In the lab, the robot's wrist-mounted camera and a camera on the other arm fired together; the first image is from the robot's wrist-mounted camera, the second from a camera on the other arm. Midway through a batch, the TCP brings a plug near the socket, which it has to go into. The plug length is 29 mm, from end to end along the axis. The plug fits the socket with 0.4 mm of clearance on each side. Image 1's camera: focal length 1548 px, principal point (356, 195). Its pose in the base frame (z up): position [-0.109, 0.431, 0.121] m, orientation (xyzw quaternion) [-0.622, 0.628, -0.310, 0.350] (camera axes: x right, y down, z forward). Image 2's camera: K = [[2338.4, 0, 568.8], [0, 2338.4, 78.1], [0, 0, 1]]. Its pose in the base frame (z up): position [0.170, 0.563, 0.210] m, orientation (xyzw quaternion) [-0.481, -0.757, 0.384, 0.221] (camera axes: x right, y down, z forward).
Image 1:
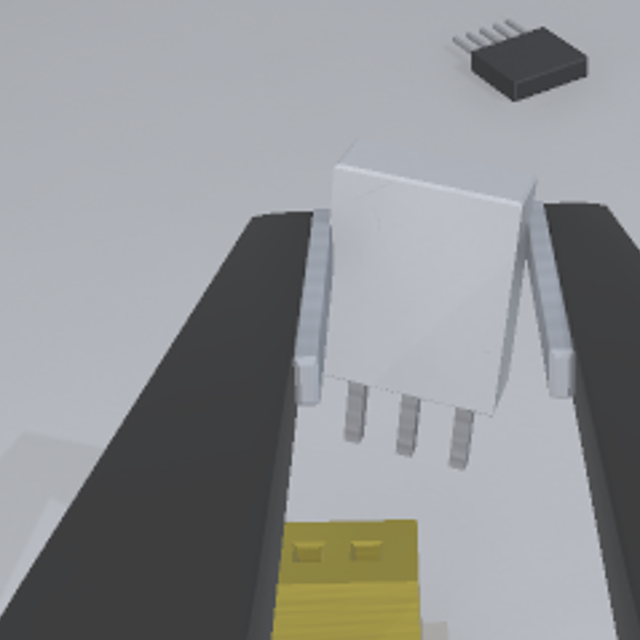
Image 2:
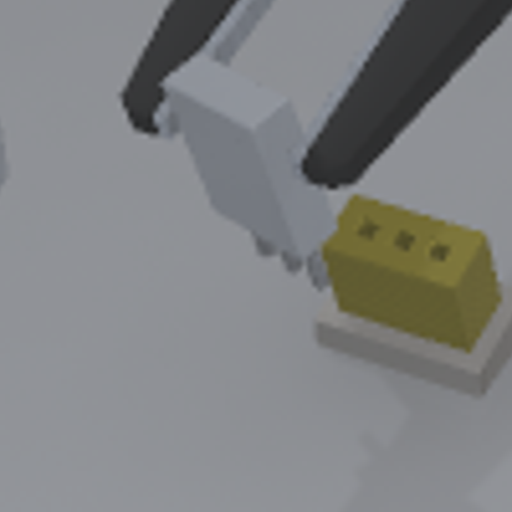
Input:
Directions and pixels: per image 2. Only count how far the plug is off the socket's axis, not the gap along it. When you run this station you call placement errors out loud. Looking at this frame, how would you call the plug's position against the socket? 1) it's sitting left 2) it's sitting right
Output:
1
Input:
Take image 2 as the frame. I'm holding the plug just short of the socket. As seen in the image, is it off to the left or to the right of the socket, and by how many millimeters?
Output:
To the left, 13.6 mm
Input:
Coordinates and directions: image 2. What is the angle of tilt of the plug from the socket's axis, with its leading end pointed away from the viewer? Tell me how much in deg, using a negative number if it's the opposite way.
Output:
-7.7
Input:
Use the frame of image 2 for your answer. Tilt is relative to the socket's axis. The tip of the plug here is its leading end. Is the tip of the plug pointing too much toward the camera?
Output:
Yes
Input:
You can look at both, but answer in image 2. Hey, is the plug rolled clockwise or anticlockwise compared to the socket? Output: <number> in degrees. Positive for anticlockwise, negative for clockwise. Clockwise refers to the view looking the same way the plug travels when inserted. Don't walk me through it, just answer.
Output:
-16.1
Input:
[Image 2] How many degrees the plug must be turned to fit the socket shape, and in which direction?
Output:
16.1° counterclockwise
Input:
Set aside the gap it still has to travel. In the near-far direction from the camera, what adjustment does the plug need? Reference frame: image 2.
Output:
Move it farther from the camera.
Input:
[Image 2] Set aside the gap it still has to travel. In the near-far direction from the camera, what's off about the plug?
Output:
It's too near the camera.
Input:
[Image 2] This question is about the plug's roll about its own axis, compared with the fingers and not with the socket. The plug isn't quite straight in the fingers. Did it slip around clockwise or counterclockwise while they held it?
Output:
It slipped around clockwise, 16.3 degrees.
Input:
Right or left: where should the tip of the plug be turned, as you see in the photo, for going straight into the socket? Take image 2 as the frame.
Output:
left
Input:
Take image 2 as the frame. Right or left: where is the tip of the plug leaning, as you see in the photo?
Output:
right
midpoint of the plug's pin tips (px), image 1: (405, 450)
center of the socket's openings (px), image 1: (308, 552)
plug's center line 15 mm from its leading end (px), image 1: (420, 314)
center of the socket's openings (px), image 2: (402, 239)
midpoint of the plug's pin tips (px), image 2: (294, 268)
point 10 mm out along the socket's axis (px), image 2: (388, 187)
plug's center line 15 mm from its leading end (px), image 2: (259, 180)
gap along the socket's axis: 3.2 mm
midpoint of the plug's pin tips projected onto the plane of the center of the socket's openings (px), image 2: (300, 285)
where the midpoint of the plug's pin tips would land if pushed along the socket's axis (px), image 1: (406, 480)
